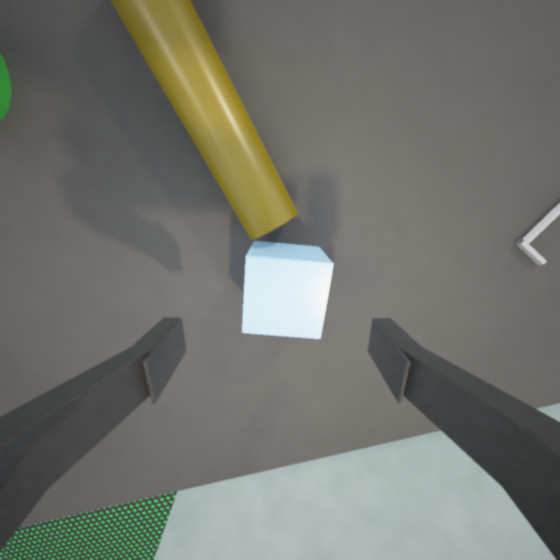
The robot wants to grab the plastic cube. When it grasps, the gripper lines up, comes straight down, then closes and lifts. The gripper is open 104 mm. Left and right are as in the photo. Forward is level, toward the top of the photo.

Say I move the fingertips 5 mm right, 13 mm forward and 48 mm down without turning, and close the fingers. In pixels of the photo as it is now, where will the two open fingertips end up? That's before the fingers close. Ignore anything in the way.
(213, 283) and (355, 284)

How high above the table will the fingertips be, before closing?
18 mm

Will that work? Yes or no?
Yes

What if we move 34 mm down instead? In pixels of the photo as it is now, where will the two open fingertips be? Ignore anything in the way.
(202, 308) and (351, 308)
